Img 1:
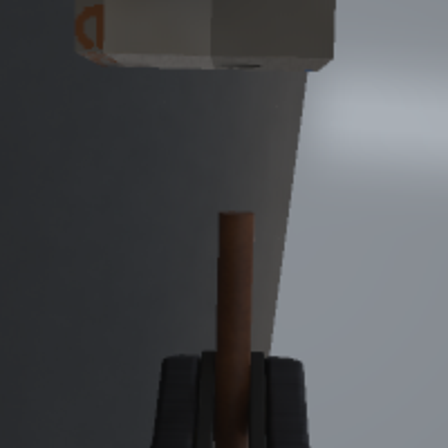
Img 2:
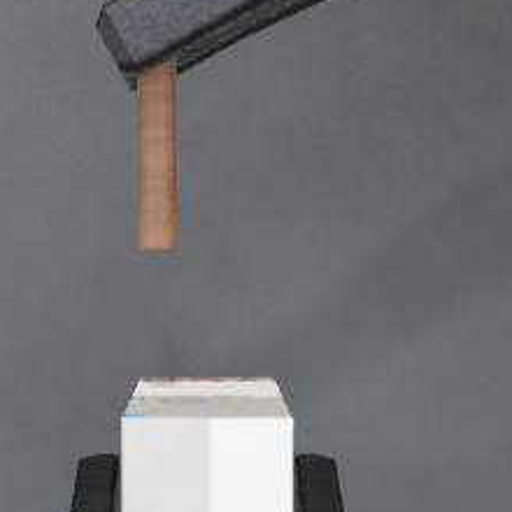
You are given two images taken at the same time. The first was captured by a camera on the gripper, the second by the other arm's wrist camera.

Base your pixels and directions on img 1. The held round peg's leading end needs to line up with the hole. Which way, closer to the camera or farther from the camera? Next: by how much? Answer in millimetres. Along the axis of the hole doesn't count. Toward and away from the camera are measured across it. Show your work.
Img 1: tip at [236, 212], hole at [239, 65]
Img 2: tip at [157, 247], hole at [183, 400]
Let g be the gap along the axis, d the offset away from img 1's camera, and s the offset to the right in img 1
s ≈ 0.1 mm
In img 1 it looks 21.8 mm out along the axis: 1.0 g + 0.08 d = 21.8
In img 2 it looks -3.5 mm across the axis (right is positive): -1.0 d - 0.03 s = -3.5
Solving: g = 21.5 mm, d = 3.5 mm
So: closer, 3.5 mm
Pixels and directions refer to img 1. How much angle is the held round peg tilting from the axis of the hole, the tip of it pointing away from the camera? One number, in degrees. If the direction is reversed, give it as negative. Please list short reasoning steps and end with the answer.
If it were straight, the held round peg would be seen about 95° from end-on
It's seen about 95° from end-on
Its rear end leans 95 - 95 = 0°
So: 0
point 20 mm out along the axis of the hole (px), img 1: [236, 204]
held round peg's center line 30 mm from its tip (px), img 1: [231, 406]
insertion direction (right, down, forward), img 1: [0.03, -1.00, -0.09]
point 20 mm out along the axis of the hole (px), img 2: [182, 258]
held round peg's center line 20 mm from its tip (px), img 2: [157, 102]
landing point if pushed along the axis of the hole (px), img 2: [158, 401]
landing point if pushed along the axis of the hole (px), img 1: [240, 67]
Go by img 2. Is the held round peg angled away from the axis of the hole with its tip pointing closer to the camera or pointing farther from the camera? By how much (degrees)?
0°
